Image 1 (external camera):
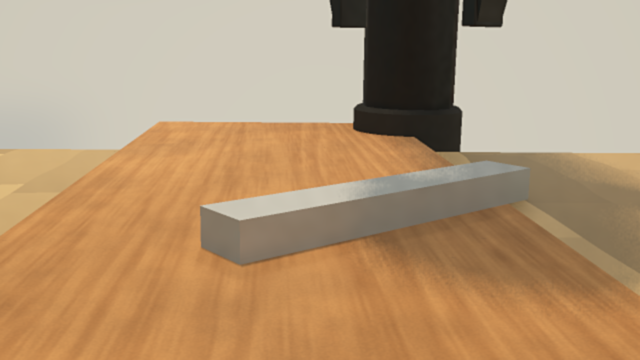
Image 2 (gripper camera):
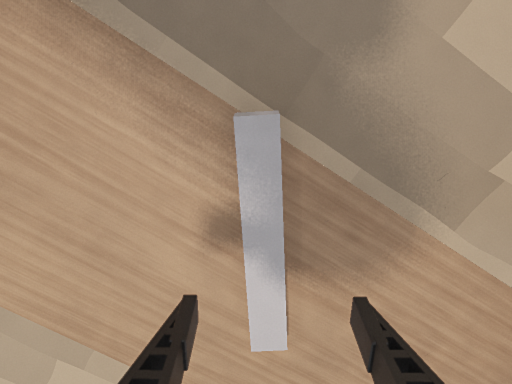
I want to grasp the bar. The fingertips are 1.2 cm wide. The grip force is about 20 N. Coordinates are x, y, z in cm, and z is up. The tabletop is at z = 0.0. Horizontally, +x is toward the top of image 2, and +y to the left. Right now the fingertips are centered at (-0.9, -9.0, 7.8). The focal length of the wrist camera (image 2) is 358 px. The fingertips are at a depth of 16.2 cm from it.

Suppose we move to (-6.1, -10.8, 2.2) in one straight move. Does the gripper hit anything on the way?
No

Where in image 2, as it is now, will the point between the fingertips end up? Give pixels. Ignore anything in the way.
(297, 319)

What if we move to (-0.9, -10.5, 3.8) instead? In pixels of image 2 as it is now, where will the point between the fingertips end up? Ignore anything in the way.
(297, 261)

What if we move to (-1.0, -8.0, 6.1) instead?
(251, 288)
